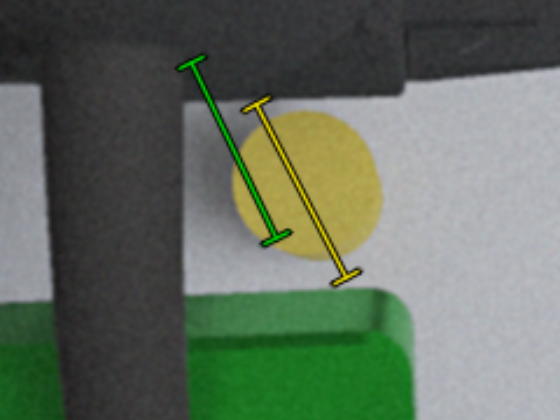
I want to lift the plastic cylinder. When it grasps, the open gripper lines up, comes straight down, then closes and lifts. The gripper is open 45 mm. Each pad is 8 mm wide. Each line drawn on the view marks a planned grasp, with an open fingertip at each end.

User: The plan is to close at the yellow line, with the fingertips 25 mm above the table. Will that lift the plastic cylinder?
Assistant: Yes
